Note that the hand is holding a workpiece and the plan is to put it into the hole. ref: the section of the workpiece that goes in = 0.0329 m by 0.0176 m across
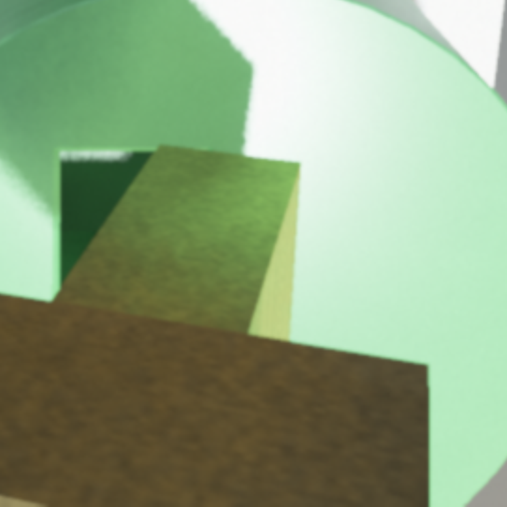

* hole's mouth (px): (128, 266)
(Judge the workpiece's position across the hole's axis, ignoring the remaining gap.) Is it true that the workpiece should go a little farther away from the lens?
Yes
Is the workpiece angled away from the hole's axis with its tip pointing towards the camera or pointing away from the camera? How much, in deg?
away, 14°
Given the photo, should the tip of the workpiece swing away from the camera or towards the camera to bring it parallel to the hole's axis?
towards
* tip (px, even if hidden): (223, 275)
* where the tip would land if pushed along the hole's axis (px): (204, 217)
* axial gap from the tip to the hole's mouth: 14 mm
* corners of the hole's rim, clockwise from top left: (60, 154), (204, 154), (193, 372), (57, 372)
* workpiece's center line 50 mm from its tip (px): (143, 476)
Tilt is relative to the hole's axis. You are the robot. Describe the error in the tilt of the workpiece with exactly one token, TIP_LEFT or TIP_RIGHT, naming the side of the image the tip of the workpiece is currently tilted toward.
TIP_RIGHT
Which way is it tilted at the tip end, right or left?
right
